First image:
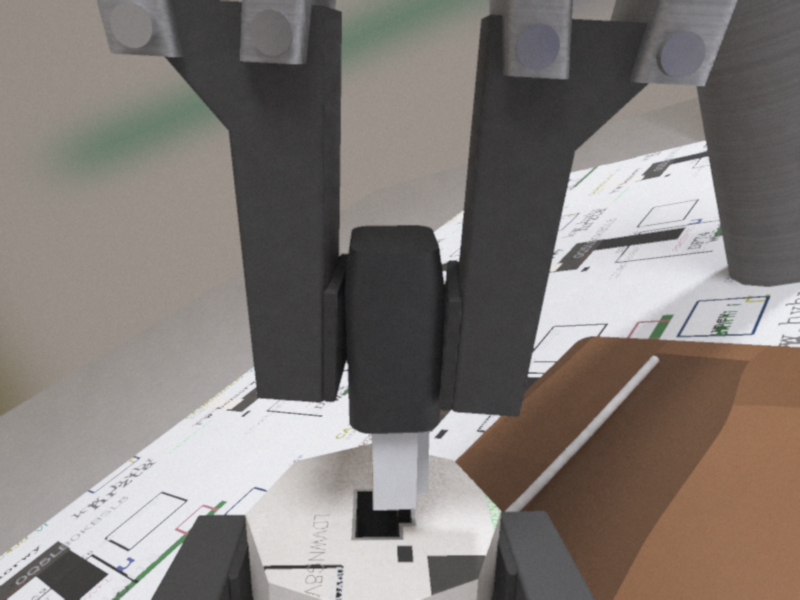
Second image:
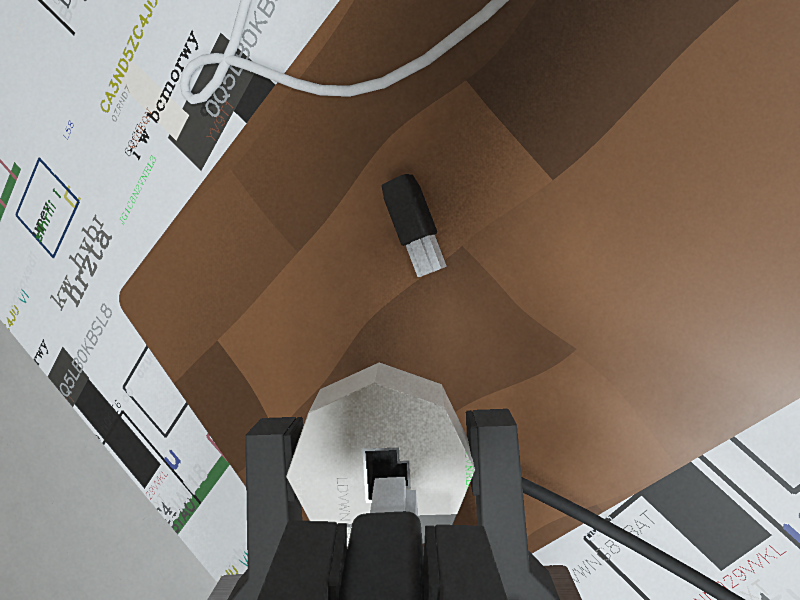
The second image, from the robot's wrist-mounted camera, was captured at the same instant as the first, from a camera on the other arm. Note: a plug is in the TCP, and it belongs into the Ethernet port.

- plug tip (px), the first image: [392, 485]
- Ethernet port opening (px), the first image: [377, 513]
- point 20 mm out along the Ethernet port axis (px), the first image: [377, 410]
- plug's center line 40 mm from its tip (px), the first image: [393, 255]
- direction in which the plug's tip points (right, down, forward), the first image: [-0.01, 0.92, 0.39]
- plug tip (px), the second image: [392, 500]
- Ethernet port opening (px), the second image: [382, 475]
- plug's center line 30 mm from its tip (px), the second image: [383, 595]
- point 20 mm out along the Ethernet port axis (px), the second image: [376, 520]
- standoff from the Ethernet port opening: 7.4 mm
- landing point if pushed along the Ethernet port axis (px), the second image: [393, 485]
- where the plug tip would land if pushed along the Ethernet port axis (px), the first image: [392, 522]
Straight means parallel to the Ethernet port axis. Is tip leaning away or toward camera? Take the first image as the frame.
away
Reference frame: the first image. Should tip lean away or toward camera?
toward
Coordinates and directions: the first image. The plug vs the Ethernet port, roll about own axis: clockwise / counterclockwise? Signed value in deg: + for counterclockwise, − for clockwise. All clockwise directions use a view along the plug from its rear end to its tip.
2
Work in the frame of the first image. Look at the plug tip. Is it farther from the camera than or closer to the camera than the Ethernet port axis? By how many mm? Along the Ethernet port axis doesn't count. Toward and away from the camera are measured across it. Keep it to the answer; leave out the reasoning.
closer, 2.5 mm
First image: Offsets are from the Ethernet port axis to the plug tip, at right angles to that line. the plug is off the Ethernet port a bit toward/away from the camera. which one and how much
toward, 2.5 mm
